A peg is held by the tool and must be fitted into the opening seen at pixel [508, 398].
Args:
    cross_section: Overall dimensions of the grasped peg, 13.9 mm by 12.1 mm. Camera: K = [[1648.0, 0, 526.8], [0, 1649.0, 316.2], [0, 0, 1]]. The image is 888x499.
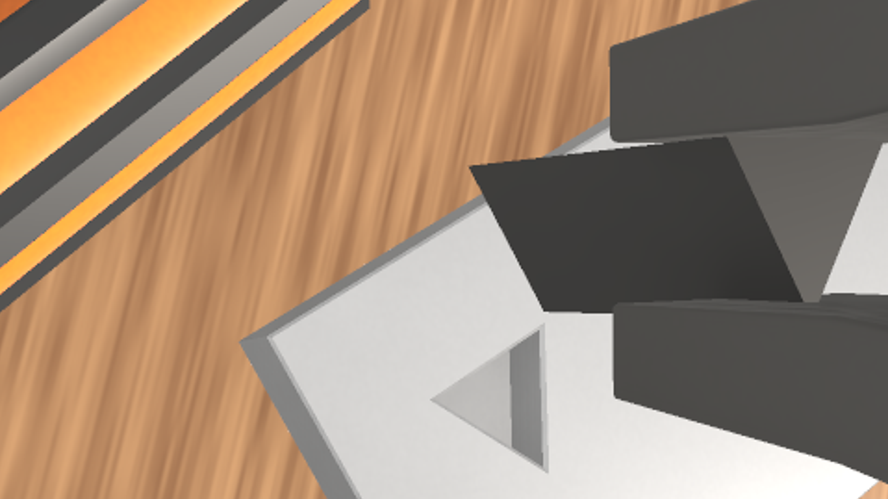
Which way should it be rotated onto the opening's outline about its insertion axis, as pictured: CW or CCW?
CCW

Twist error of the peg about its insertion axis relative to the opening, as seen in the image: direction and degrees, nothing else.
clockwise 27°

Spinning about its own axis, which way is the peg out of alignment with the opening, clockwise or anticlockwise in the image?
It's out clockwise.

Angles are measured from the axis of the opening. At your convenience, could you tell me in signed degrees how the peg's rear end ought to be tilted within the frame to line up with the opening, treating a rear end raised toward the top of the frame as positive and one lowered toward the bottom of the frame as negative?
+6°

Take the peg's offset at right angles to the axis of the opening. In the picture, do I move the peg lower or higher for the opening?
Move it lower in the picture.

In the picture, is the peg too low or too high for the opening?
It's too high in the picture.

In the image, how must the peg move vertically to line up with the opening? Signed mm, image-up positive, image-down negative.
-16.5 mm

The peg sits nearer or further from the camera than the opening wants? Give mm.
Nearer, 16.1 mm.

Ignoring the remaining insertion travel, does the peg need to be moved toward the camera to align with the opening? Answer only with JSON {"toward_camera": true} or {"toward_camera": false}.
{"toward_camera": false}
